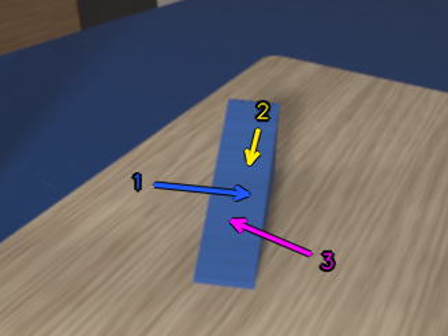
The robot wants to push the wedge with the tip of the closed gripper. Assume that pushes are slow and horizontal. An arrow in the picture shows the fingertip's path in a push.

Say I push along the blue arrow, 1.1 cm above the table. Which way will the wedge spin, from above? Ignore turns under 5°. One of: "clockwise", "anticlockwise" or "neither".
anticlockwise
